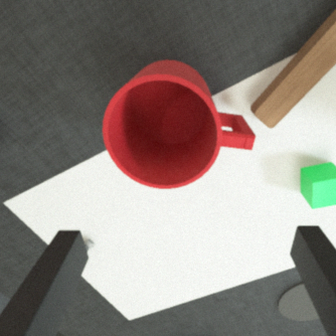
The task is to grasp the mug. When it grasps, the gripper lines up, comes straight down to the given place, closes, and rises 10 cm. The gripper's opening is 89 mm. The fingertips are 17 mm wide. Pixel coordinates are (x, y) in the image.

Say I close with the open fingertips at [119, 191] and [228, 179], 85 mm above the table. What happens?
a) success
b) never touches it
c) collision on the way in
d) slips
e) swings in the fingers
d
